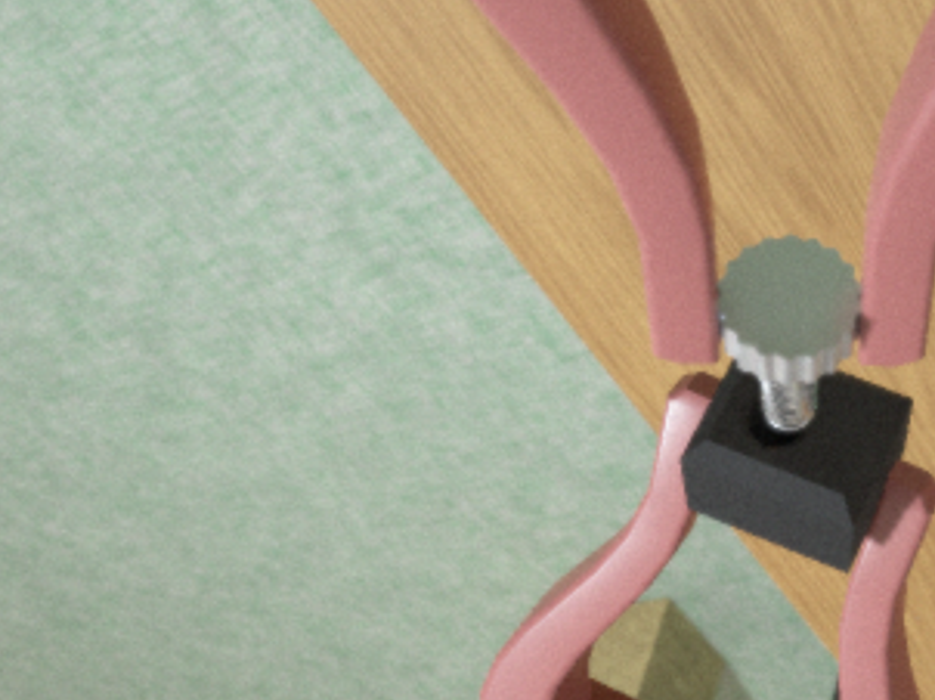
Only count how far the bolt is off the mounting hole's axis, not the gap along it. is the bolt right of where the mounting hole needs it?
yes

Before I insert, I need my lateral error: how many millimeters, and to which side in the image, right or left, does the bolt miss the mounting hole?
1.5 mm, right

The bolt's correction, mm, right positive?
-1.5 mm

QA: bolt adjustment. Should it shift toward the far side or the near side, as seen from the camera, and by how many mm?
Far side, 0.7 mm

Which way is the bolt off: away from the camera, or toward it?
toward

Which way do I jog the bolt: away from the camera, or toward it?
away
